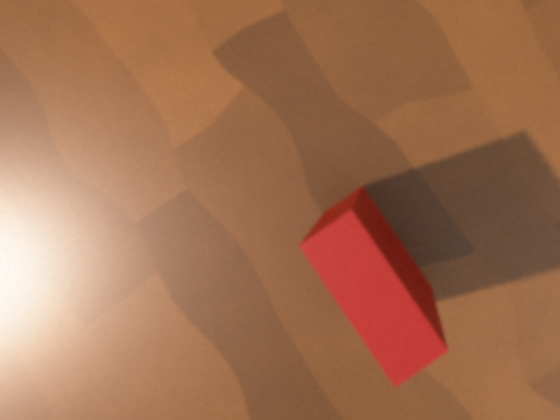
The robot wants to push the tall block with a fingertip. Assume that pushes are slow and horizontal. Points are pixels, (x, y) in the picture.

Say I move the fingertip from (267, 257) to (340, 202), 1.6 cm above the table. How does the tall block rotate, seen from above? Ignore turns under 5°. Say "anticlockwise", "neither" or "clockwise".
clockwise
